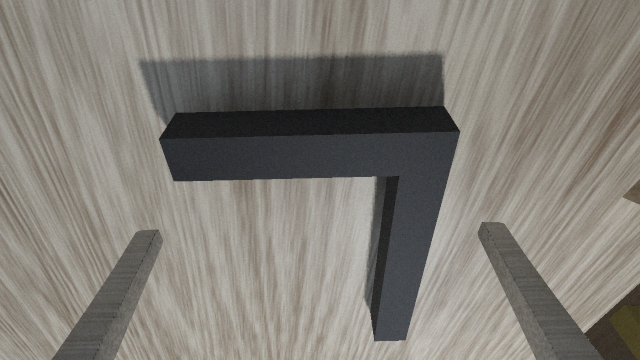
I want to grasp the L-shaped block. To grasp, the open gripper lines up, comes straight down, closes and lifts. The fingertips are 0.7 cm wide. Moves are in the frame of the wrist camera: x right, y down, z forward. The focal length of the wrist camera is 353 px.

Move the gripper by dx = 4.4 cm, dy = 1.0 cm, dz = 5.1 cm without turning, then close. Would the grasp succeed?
No
